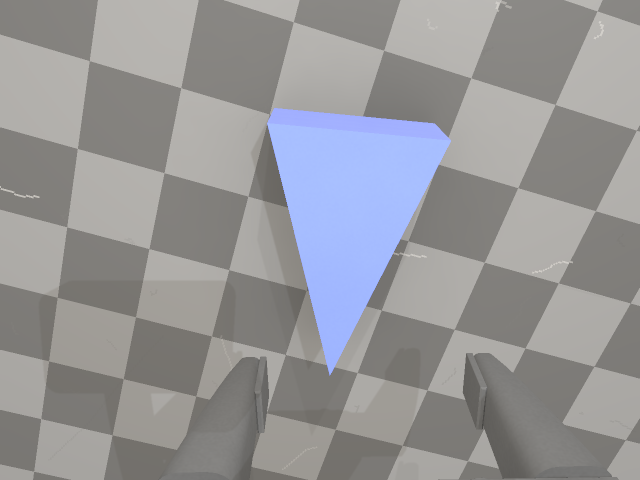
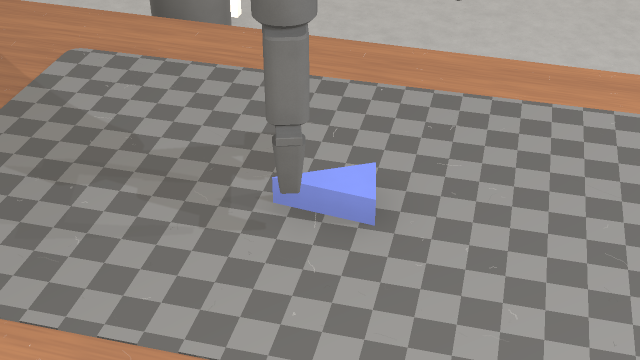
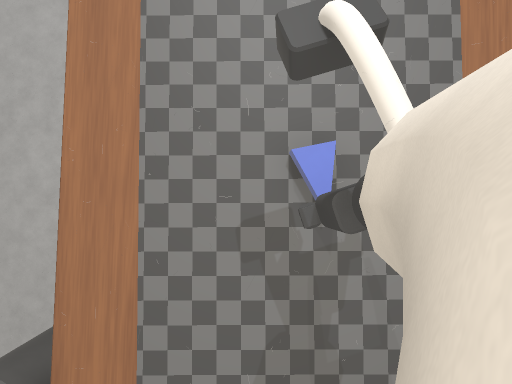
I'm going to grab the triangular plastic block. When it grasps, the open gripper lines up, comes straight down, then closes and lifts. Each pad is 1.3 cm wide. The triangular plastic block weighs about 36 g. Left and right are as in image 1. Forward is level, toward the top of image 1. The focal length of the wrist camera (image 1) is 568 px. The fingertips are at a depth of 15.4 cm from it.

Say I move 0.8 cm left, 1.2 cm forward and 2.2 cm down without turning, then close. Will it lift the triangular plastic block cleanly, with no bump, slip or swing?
Yes.

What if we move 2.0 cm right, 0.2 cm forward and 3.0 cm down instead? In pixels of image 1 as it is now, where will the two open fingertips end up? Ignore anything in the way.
[339, 313] and [506, 310]

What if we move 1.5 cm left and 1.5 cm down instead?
[222, 344] and [401, 341]

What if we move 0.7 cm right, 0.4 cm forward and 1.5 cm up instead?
[289, 400] and [507, 396]

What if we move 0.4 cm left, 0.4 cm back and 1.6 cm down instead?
[259, 354] and [436, 351]
